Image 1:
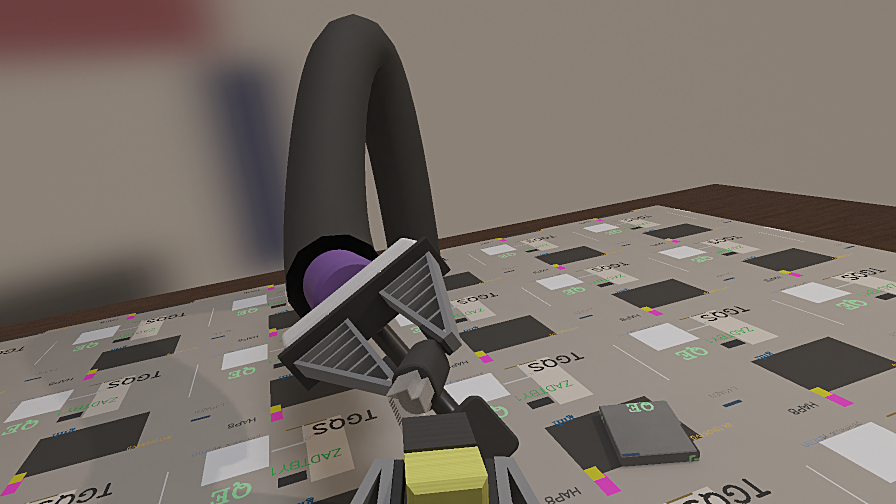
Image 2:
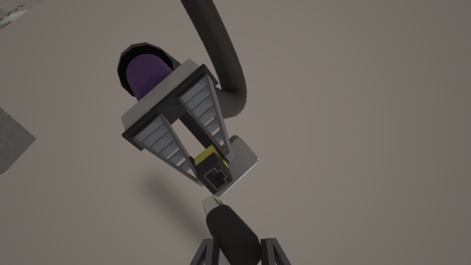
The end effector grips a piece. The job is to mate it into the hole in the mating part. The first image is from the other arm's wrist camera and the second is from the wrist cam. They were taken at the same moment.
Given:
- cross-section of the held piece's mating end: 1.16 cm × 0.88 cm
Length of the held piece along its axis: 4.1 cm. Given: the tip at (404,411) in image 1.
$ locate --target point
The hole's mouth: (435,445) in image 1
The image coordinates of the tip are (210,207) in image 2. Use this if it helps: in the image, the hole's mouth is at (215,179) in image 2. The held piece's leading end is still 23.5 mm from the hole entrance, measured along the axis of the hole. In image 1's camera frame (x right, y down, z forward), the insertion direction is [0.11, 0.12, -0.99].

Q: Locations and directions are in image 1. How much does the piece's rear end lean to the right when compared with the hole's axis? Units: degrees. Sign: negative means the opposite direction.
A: 14
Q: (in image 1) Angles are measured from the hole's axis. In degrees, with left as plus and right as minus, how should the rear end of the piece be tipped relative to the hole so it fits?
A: +14°
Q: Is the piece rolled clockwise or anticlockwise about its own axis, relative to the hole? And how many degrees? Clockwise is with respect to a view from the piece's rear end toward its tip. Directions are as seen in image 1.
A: clockwise, 20°
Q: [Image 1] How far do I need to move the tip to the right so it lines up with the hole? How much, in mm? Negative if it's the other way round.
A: 7
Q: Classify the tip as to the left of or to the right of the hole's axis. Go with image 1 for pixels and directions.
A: left
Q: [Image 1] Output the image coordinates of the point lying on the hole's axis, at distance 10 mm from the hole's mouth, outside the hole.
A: (431,426)
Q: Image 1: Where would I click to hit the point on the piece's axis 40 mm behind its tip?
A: (429,362)
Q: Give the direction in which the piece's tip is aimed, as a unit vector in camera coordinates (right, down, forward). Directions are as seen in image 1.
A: [-0.14, 0.14, -0.98]
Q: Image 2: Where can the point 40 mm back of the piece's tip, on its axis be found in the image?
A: (244,251)
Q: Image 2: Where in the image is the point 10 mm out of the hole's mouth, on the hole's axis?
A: (218,187)
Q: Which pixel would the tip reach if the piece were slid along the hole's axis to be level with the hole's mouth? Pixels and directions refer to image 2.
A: (205,184)
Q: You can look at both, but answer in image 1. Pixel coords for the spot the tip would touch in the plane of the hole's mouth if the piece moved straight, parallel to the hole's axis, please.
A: (407,452)
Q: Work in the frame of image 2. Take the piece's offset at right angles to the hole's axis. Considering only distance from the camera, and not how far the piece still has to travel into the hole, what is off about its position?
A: It is too far from the camera
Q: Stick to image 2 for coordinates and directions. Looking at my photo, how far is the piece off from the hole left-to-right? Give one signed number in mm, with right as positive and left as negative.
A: -6 mm
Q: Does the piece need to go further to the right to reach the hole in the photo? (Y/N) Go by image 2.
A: Y
